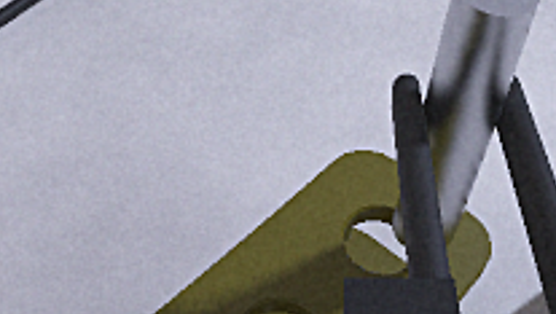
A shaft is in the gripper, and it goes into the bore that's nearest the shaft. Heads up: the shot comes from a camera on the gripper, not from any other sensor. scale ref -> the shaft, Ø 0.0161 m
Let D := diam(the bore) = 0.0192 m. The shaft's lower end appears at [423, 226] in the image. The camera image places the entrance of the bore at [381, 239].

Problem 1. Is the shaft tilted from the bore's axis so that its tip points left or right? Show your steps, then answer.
Tip at [423, 226]
50 mm back along its center line: [464, 99]
If it were straight, that would be at [475, 100]
The difference has a component of 11.0 px left
At about 4.78 px/mm, that's 11.0 / 4.78 = 2.3 mm
Its back end leans asin(2.3 / 50) = 3° that way, so its tip points right
So: right
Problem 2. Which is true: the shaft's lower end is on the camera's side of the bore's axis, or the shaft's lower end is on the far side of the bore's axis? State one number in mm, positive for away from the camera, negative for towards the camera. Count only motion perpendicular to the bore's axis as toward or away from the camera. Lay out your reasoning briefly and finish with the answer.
Tip at [423, 226], bore at [381, 239]
Gap along the axis ≈ 3.9 mm
Pushed straight in, it lands at [420, 234]
Its miss has a component of 17.8 px away from the camera
Scale that way ≈ 3.26 px/mm
Offset = 17.8 / 3.26 = 5.5 mm
So: 5.5
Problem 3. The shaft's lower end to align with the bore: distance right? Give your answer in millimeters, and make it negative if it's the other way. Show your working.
Tip at [423, 226], bore at [381, 239]
Gap along the axis ≈ 3.9 mm
Pushed straight in, it lands at [420, 234]
Its miss has a component of 34.3 px right
Scale that way ≈ 3.97 px/mm
Offset = 34.3 / 3.97 = 8.6 mm
So: -8.6
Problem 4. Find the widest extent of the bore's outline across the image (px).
76
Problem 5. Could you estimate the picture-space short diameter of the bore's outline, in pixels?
63
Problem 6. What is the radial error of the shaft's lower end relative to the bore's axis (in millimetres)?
10.2
